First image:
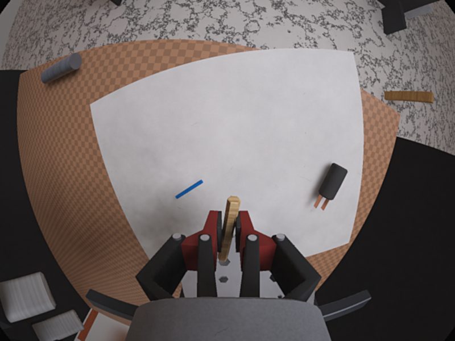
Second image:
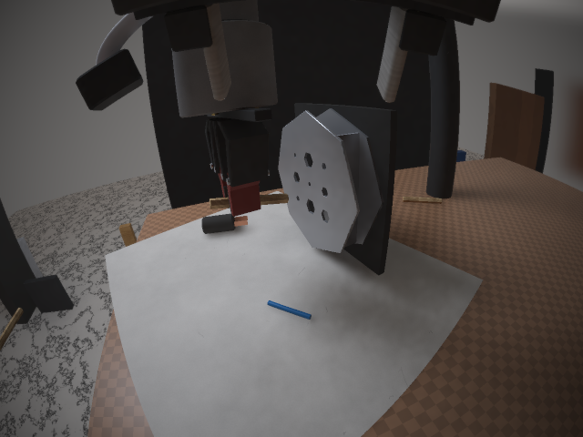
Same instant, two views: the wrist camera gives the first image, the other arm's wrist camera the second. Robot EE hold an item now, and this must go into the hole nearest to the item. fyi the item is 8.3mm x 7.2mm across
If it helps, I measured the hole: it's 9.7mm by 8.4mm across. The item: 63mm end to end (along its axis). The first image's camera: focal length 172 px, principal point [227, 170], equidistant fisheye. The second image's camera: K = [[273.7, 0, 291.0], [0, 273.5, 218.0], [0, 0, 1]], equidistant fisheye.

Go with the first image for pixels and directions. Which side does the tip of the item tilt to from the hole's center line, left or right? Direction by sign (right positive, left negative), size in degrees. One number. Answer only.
-7
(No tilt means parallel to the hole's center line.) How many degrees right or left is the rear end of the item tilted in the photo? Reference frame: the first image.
7° right.
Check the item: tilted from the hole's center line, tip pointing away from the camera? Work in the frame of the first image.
Yes
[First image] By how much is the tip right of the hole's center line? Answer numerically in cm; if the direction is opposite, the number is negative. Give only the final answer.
0.0
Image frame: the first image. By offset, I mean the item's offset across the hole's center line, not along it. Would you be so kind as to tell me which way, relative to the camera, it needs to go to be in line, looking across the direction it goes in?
Away from the camera
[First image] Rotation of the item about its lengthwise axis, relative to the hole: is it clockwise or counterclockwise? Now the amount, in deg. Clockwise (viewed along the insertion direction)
Unclear from this view: probably between 13° clockwise and 15° counterclockwise. I'd look again from closer, or from another side.
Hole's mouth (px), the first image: [223, 279]
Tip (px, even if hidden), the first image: [222, 258]
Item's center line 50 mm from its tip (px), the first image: [231, 215]
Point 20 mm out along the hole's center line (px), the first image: [223, 267]
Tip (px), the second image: [287, 198]
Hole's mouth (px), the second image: [324, 192]
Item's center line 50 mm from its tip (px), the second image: [226, 202]
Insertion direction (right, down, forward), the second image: [0.88, -0.26, 0.39]
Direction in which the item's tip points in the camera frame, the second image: [0.94, -0.09, 0.33]
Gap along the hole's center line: 3.7 cm
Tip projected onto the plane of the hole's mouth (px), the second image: [324, 188]
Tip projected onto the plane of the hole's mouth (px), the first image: [223, 282]
